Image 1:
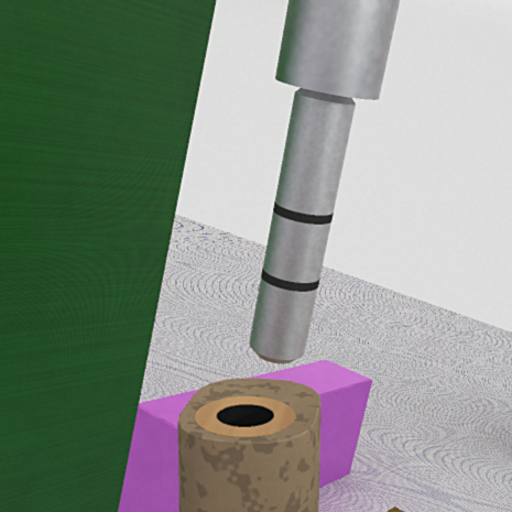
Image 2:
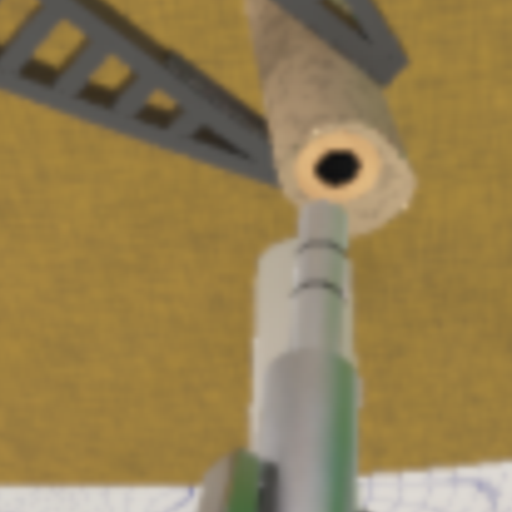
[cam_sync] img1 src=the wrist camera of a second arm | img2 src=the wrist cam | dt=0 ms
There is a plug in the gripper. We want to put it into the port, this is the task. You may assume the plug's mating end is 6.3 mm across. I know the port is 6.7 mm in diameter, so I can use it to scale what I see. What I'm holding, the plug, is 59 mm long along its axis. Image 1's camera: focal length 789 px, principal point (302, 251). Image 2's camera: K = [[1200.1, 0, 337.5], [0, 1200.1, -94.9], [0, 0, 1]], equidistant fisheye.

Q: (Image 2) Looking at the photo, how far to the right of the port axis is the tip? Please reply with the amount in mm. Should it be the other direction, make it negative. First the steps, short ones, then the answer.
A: Tip at (324, 213), port at (337, 168)
Gap along the axis ≈ 7.6 mm
Pushed straight in, it lands at (316, 180)
Its miss has a component of 24.3 px to the left
Scale that way ≈ 7.34 px/mm
Offset = 24.3 / 7.34 = 3.3 mm
Answer: -3.3

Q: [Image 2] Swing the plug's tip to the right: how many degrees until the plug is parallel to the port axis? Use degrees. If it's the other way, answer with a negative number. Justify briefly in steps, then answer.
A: Tip at (324, 213)
30 mm back along its center line: (311, 381)
If it were straight, that would be at (363, 371)
The difference has a component of 52.6 px to the left
At about 8.98 px/mm, that's 52.6 / 8.98 = 5.9 mm
Its back end leans asin(5.9 / 30) = 11° that way, so its tip points to the right
Answer: -11

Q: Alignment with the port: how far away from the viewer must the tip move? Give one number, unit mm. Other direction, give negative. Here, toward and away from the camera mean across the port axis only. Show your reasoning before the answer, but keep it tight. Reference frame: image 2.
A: Image 2: tip at (324, 213), port at (337, 168)
Image 1: tip at (275, 354), port at (245, 415)
Let g be the gap along the axis, d the offset away from image 2's camera, and s the offset to the right in image 2
s ≈ -3.3 mm
In image 2 it looks 5.4 mm out along the axis: 0.59 g + 0.81 d + 0.01 s = 5.4
In image 1 it looks 6.7 mm out along the axis: 0.92 g + 0.32 d + 0.23 s = 6.7
Solving: g = 7.7 mm, d = 1.1 mm
Answer: -1.1
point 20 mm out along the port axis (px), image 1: (245, 245)
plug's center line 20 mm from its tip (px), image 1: (308, 183)
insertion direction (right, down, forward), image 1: [-0.02, 0.98, 0.20]
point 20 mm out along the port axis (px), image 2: (363, 259)
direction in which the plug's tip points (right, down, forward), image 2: [0.04, -0.42, 0.91]
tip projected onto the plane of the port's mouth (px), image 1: (274, 418)

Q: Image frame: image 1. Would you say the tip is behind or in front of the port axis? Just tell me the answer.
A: in front

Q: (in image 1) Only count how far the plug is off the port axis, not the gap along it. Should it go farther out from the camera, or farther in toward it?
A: Farther out from the camera, 0.9 mm.
